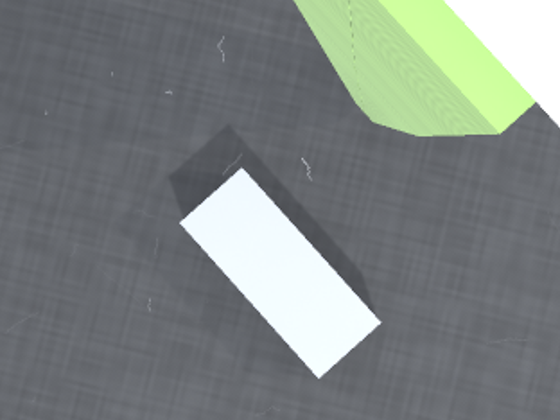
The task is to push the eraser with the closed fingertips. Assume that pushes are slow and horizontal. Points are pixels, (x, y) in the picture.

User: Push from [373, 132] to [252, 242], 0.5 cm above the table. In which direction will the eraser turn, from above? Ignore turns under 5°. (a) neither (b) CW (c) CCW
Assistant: c
